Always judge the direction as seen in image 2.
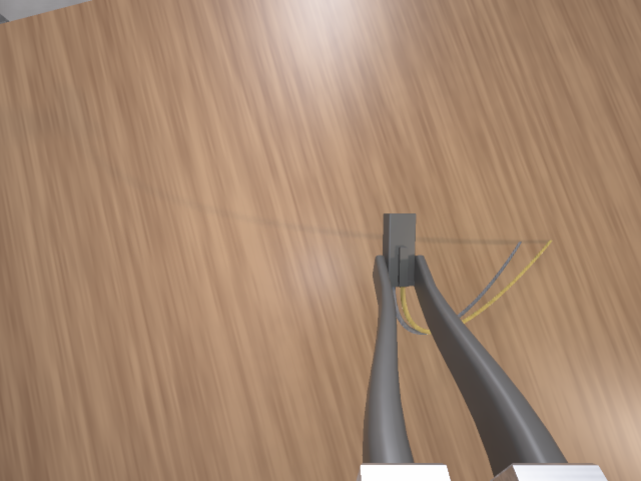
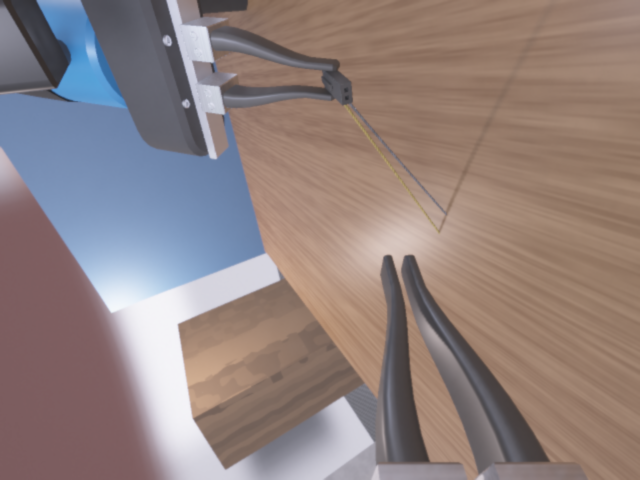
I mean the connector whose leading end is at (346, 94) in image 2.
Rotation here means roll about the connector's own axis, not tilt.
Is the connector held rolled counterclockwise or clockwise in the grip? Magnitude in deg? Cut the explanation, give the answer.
counterclockwise, 11 deg

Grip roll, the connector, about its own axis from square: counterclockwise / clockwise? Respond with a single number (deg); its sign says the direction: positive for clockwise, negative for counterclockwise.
-11
